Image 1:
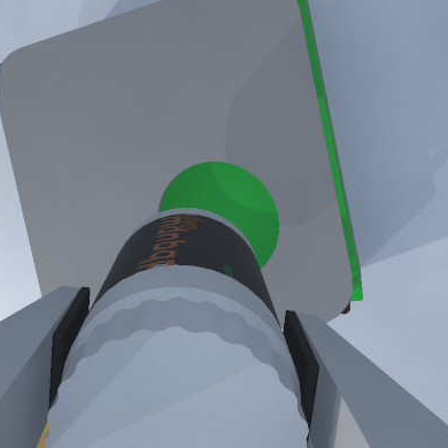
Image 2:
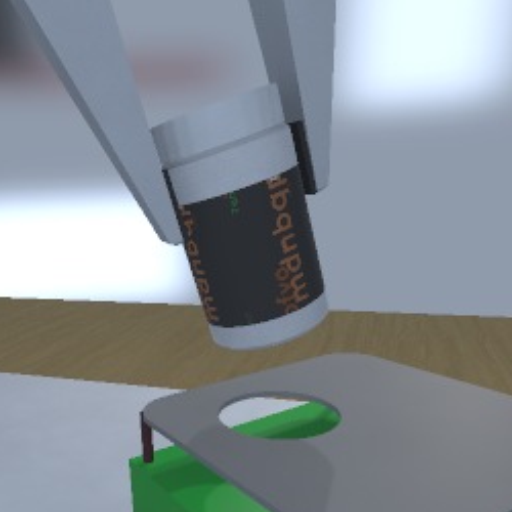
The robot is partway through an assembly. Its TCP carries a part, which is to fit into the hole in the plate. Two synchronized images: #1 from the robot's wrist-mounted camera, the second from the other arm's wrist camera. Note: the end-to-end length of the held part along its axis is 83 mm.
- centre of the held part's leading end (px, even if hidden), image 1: (186, 275)
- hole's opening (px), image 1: (215, 223)
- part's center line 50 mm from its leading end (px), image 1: (181, 351)
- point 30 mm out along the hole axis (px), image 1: (194, 242)
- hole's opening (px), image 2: (278, 412)
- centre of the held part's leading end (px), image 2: (270, 325)
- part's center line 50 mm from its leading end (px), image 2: (237, 203)
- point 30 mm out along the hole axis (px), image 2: (280, 342)
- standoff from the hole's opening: 34.3 mm
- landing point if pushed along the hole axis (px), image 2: (269, 403)
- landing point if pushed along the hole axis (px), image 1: (212, 248)
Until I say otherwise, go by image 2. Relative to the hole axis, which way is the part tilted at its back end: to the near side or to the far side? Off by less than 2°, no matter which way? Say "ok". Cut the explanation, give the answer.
near side
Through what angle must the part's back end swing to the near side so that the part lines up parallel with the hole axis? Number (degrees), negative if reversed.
-7
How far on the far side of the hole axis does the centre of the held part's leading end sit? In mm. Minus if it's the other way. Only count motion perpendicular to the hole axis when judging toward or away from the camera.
9.7
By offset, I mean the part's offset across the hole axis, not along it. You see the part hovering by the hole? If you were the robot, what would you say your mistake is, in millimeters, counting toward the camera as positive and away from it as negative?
-9.7 mm
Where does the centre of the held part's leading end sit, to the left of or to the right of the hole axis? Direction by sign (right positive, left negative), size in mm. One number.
-4.0
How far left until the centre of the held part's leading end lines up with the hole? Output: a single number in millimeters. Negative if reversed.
-4.0
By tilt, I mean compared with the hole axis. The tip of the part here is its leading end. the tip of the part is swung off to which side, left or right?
right
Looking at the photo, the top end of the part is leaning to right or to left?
left
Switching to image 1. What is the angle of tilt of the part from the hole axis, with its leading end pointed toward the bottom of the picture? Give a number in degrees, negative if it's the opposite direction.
-1
